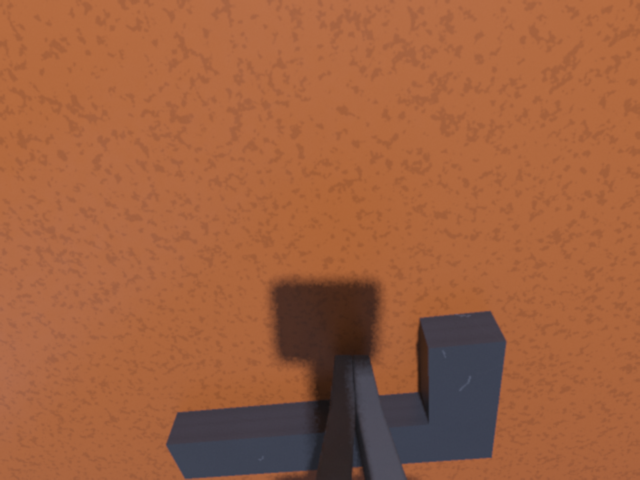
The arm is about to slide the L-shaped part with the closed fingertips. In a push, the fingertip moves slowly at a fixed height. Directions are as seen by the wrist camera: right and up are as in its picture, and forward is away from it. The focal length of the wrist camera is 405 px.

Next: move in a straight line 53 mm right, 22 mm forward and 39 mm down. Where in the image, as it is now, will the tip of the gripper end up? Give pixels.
[479, 444]

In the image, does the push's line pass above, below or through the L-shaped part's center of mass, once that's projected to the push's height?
Above it

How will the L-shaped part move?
It slides, and turns clockwise by about 30° (seen from above).
